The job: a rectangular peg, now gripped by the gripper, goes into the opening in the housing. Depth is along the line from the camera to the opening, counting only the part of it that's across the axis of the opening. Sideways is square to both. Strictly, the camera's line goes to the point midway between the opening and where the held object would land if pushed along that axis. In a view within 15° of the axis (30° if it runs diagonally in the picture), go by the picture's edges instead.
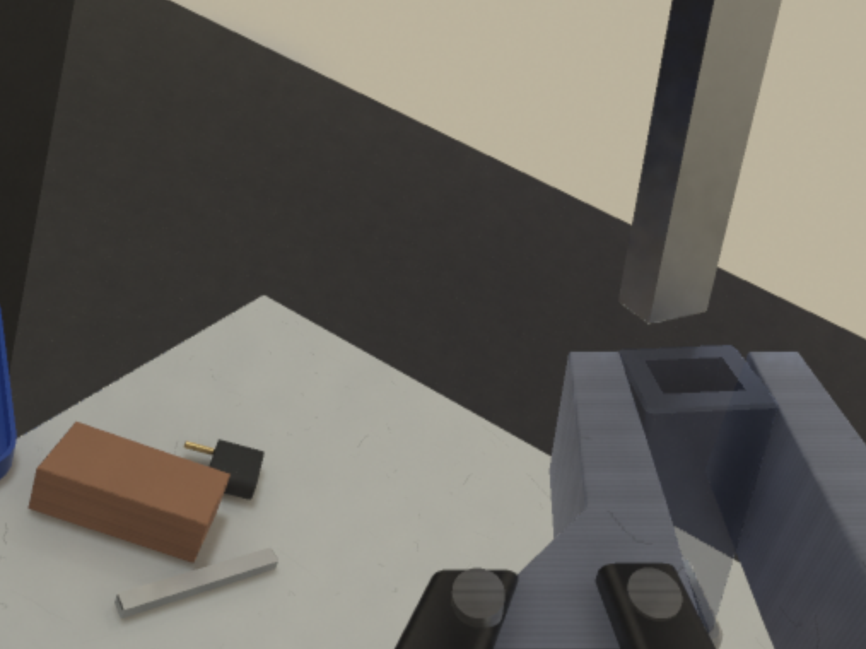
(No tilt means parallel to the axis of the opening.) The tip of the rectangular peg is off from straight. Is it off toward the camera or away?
toward
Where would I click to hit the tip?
(661, 310)
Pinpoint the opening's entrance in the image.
(693, 374)
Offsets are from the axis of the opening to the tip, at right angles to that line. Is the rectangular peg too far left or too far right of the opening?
left
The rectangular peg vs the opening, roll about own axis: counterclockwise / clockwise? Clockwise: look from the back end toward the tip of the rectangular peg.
Counterclockwise
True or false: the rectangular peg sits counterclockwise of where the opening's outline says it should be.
True.
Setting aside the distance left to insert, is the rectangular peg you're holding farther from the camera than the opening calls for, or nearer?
Farther
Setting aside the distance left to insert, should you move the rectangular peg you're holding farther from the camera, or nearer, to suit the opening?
Nearer
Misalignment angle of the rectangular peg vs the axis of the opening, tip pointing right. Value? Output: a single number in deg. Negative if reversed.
-1
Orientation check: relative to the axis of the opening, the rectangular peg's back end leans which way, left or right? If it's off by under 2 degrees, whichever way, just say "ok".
ok
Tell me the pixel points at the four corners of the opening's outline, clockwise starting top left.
(644, 360), (722, 357), (746, 390), (663, 394)
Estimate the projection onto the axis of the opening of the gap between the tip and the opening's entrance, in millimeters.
1.8 mm
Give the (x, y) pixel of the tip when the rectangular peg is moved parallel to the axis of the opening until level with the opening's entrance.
(659, 321)
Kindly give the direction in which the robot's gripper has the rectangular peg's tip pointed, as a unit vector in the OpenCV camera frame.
[-0.04, 0.90, 0.44]
